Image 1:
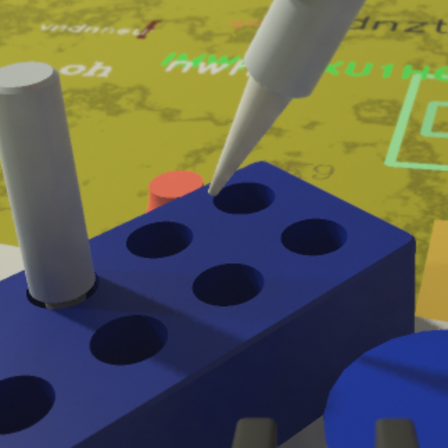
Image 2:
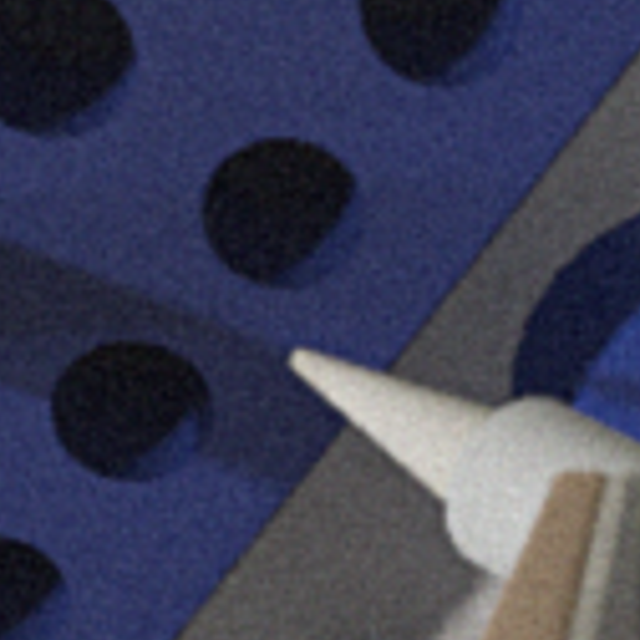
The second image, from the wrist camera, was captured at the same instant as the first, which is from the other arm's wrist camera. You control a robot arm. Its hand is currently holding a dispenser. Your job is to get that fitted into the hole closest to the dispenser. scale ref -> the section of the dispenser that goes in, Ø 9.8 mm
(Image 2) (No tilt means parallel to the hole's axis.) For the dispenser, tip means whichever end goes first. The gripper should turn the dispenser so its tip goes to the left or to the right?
So the tip goes to the right.
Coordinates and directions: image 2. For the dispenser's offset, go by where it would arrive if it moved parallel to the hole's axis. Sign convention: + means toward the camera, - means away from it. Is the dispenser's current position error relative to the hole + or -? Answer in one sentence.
The error is -.
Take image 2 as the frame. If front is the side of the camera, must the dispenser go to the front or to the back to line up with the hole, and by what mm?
To the front, 5.1 mm.
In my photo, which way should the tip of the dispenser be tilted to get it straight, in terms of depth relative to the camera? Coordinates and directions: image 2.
Away from the camera
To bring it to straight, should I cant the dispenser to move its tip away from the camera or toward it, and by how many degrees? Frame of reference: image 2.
Tip away from the camera, 4°
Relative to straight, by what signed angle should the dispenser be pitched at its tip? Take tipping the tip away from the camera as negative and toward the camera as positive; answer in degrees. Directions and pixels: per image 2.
-4°
